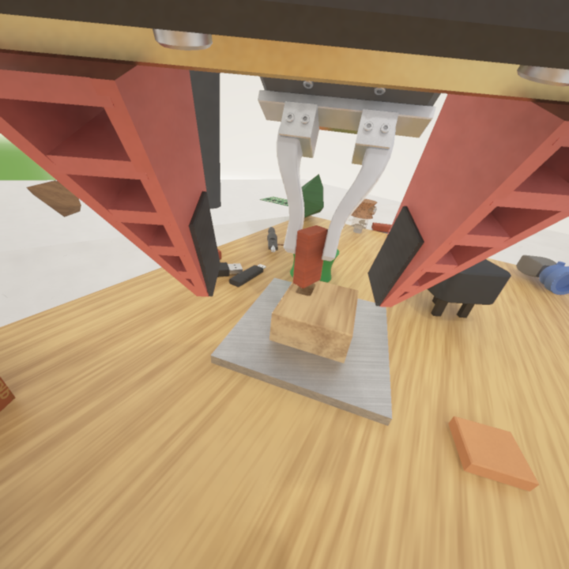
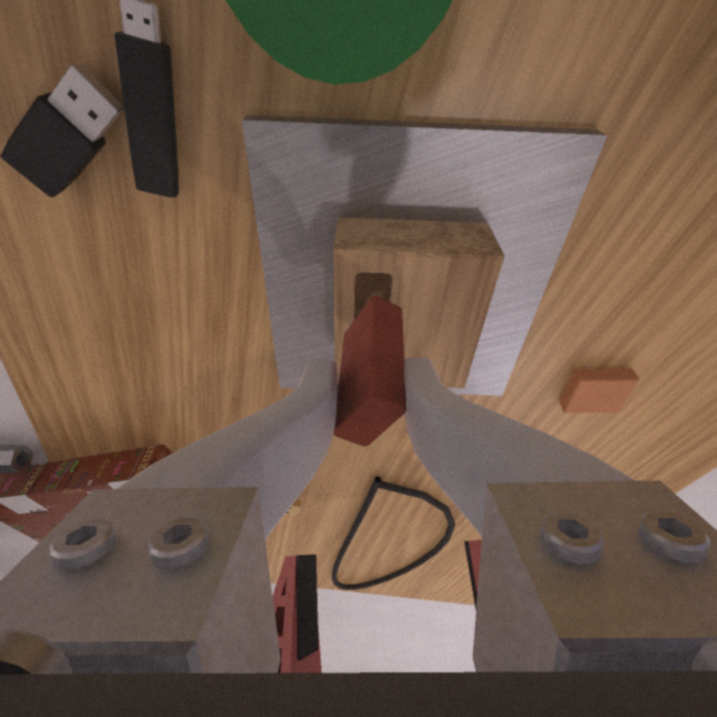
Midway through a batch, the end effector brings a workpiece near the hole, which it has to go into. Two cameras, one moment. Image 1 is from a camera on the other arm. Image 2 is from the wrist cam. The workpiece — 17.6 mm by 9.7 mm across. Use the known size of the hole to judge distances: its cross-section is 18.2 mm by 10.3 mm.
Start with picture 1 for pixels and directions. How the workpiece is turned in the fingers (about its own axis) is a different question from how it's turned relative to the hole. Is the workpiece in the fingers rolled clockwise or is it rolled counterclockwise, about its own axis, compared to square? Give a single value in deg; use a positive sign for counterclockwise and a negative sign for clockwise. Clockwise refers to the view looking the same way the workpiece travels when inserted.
-32
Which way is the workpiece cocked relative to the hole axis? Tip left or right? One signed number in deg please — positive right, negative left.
+2
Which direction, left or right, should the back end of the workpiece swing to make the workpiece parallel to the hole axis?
Right
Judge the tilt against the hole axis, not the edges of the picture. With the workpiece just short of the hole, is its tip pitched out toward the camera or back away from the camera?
Back away from the camera
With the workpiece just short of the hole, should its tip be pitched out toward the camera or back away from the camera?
Out toward the camera
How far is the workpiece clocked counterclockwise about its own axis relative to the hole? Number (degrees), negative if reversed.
-28
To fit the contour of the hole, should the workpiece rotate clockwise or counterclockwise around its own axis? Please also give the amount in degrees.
Counterclockwise, 28°
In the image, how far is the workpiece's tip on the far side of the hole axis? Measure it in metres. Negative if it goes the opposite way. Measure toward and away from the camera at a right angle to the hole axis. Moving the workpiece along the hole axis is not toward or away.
-0.0027
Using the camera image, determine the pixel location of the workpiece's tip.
[306, 281]
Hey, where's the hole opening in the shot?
[306, 288]
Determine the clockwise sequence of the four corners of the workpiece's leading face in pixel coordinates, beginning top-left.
[291, 282], [310, 274], [321, 280], [302, 289]
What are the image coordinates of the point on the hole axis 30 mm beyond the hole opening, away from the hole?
[313, 245]
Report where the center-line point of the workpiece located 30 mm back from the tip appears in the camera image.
[312, 236]
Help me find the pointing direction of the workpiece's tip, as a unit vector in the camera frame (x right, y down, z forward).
[-0.05, 0.84, 0.54]
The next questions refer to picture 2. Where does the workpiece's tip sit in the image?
[372, 322]
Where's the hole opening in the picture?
[372, 300]
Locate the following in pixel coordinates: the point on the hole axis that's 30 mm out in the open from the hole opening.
[373, 376]
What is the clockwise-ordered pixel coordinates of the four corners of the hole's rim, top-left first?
[355, 272], [393, 273], [387, 326], [353, 325]
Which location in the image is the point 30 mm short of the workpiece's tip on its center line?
[368, 409]
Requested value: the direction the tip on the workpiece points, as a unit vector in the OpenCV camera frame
[0.05, -0.71, 0.70]
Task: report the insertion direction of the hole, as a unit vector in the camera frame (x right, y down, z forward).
[0.02, -0.68, 0.74]
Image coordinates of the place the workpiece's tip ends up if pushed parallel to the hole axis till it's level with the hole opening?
[372, 308]
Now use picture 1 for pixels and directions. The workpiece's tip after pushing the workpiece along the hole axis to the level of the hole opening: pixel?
[305, 290]
